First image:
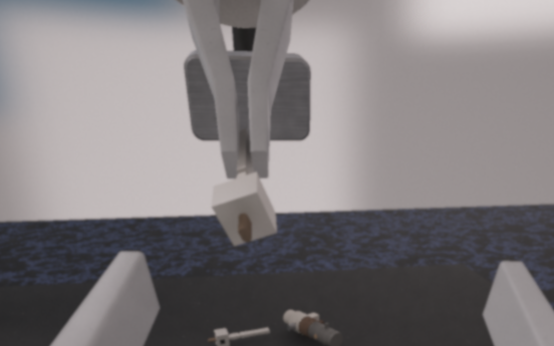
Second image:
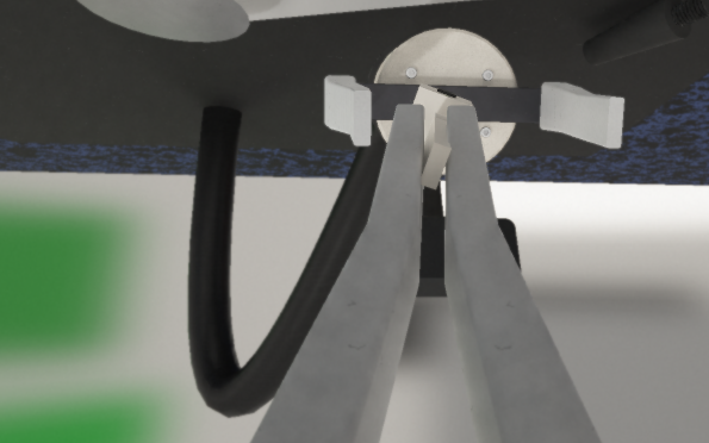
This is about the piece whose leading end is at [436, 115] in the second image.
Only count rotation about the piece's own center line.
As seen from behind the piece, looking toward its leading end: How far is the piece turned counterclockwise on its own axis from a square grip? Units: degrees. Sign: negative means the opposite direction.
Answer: -19

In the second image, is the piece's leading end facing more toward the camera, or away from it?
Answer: away
